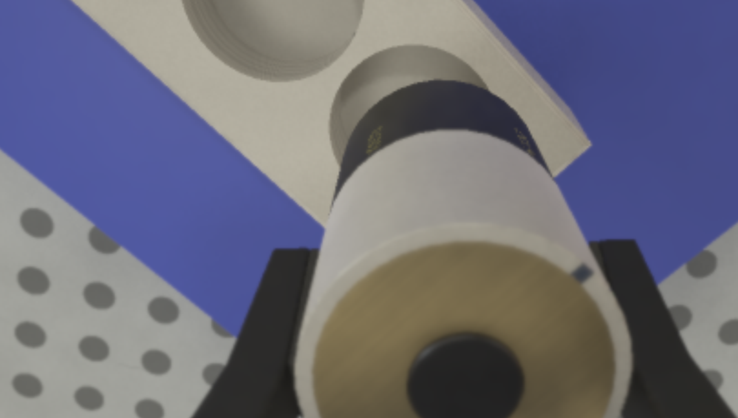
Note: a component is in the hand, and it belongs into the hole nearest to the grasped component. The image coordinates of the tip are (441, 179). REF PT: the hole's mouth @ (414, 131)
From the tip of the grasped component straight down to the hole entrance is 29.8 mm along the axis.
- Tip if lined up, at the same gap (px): (410, 181)
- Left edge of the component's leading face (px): (341, 178)
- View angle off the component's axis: 19 degrees

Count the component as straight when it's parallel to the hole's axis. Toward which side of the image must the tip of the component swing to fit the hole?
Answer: Right

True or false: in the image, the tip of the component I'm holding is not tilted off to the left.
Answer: False
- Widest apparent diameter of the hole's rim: 170 px
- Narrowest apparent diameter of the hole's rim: 165 px

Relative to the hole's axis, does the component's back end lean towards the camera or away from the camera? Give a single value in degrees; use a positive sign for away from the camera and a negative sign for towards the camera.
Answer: 0
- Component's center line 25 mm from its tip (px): (448, 238)

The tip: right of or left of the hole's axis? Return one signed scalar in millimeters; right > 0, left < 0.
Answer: +5.1
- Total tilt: 2 degrees
